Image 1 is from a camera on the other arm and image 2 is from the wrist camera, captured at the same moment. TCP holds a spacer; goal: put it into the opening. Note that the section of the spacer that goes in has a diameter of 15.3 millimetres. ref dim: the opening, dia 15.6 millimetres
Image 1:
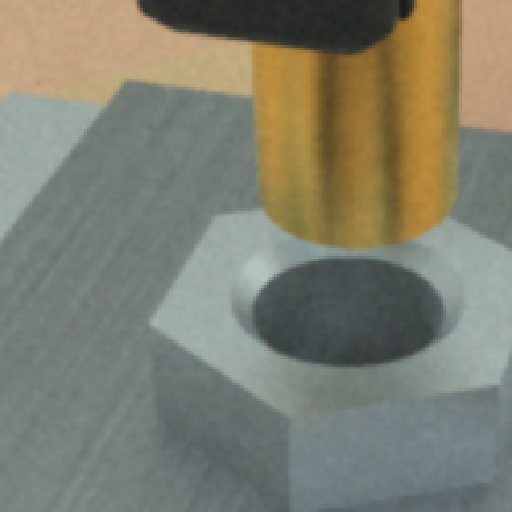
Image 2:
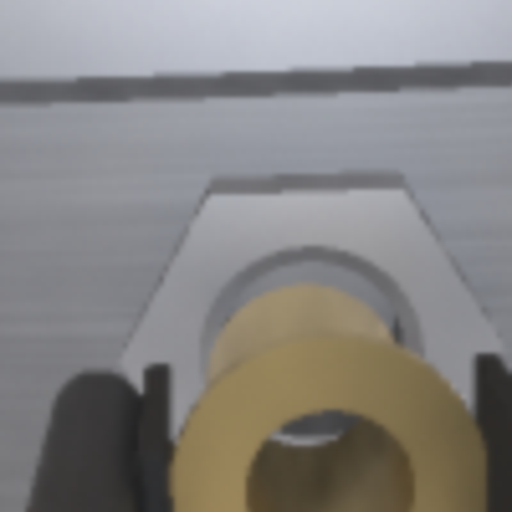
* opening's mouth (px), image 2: (311, 356)
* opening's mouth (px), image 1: (348, 294)
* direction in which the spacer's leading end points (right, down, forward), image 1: [0.04, 0.79, 0.62]
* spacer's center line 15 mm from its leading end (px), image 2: (316, 431)
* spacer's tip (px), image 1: (357, 188)
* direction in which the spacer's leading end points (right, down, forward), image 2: [-0.02, -0.01, 1.00]
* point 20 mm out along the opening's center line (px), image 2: (312, 421)
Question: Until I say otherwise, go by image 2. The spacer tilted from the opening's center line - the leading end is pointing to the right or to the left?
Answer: left
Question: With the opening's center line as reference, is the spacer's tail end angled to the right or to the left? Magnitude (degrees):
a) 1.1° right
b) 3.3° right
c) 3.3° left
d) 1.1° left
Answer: b
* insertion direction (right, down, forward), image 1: [0.02, 0.82, 0.57]
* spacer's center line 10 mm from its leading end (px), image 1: (355, 78)
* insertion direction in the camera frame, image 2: [0.04, -0.01, 1.00]
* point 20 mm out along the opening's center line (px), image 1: (348, 73)
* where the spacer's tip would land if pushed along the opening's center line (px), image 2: (304, 349)
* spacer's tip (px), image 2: (304, 378)
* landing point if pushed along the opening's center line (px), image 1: (357, 291)
